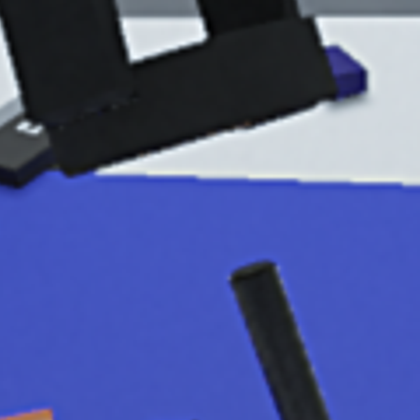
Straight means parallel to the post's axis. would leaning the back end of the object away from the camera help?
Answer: no
